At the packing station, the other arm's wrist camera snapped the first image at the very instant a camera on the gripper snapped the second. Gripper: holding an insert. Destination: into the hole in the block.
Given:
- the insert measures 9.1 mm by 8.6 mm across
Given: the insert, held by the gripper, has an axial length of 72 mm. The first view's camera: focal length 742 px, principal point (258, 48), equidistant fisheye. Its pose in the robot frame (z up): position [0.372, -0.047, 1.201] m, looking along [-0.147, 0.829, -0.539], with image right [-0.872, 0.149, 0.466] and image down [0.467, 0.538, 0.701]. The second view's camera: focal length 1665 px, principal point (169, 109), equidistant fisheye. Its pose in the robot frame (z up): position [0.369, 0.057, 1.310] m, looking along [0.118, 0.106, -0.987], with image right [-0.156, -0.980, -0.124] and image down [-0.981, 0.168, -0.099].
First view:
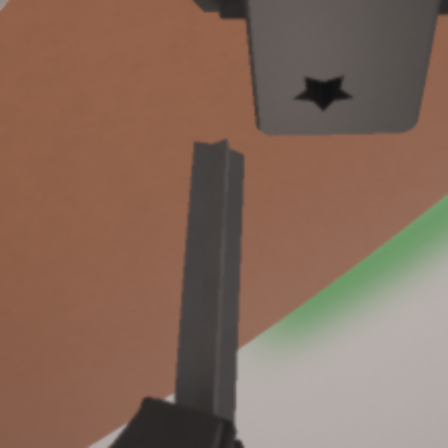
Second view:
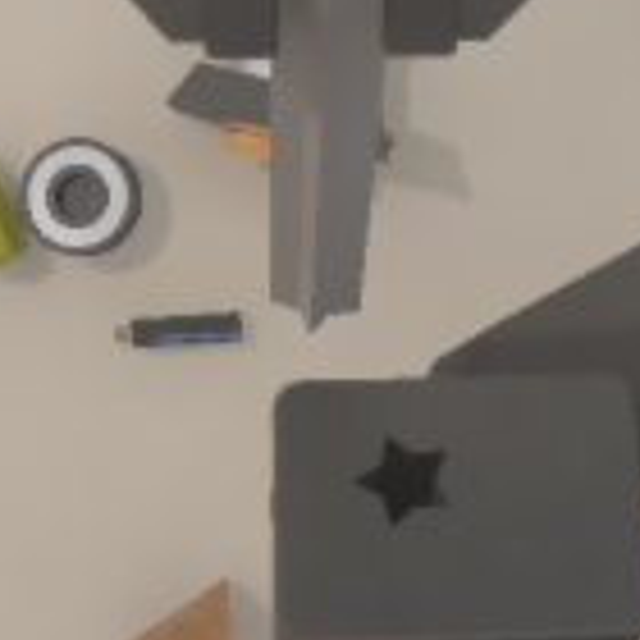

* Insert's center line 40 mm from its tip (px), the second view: (329, 54)
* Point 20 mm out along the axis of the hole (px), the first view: (327, 201)
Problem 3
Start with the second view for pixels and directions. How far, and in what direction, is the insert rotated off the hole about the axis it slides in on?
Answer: 8 degrees counterclockwise
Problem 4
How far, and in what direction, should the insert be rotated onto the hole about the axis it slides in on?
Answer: 8 degrees clockwise
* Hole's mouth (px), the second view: (405, 480)
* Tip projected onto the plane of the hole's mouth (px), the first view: (218, 124)
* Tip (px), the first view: (216, 152)
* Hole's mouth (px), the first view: (323, 92)
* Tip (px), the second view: (316, 294)
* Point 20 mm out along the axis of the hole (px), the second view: (424, 394)
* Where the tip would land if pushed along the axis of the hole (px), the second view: (314, 320)
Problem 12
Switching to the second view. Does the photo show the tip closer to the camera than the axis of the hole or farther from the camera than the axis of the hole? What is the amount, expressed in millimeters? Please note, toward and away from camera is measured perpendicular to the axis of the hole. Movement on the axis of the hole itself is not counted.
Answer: Farther, 16.3 mm
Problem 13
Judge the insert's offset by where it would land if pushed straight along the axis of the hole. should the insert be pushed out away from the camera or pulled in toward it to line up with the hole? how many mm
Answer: pulled in toward the camera, 16.3 mm
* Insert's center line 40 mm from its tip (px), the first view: (202, 388)
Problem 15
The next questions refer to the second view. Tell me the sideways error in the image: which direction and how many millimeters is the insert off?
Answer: Left, 11.1 mm
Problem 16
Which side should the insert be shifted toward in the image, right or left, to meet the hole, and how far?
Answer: Right, 11.1 mm
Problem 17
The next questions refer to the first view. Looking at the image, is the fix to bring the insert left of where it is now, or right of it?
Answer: The fix is to bring it right.
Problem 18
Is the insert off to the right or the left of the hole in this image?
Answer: The left
